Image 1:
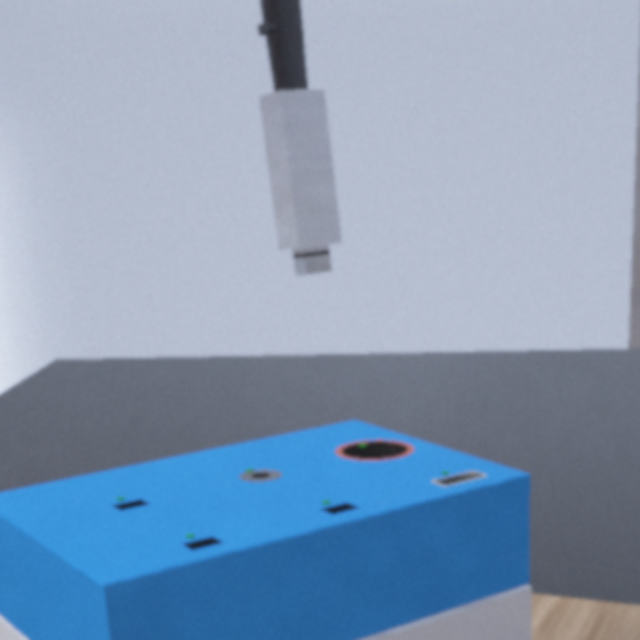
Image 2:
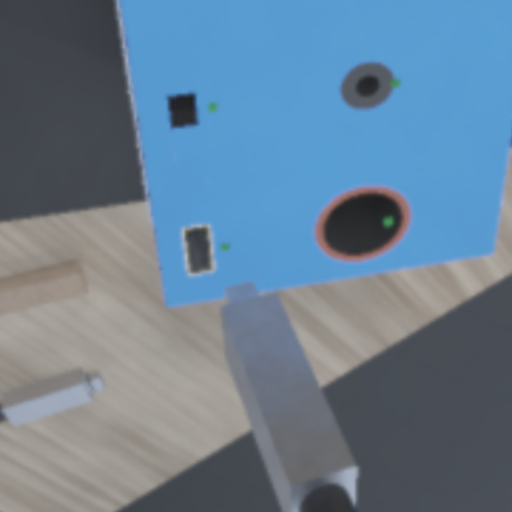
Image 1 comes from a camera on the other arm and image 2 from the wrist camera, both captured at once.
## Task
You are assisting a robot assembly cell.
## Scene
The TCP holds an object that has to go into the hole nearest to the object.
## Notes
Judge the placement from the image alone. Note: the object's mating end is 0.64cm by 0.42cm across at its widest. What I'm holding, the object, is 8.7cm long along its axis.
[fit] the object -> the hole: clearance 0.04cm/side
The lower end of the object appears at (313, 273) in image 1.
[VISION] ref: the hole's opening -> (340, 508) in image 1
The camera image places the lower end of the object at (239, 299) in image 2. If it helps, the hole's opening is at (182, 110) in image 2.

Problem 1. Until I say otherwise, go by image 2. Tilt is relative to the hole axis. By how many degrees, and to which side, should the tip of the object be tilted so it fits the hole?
6.6° to the right
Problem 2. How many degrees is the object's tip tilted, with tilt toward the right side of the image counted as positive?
-6.6°
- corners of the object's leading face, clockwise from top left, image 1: (295, 275), (321, 271), (332, 271), (306, 274)
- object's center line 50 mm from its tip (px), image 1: (282, 14)
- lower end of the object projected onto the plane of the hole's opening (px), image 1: (325, 509)
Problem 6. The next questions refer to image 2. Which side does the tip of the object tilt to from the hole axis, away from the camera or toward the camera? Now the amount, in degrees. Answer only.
away, 0.2 degrees
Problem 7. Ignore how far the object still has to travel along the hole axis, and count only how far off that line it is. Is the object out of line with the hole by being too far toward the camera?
Yes
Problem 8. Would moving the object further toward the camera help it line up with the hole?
No
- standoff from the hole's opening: 0.0514 m
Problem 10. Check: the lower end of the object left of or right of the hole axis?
right
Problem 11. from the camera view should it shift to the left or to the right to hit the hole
to the left
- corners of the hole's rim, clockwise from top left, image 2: (166, 95), (195, 92), (198, 125), (170, 129)
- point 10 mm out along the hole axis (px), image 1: (338, 465)
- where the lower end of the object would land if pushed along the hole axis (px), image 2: (192, 97)
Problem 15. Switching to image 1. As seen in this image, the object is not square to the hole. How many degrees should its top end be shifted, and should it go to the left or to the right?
4.3 degrees, to the right
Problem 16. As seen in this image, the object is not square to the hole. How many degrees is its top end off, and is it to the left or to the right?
4.3 degrees, to the left
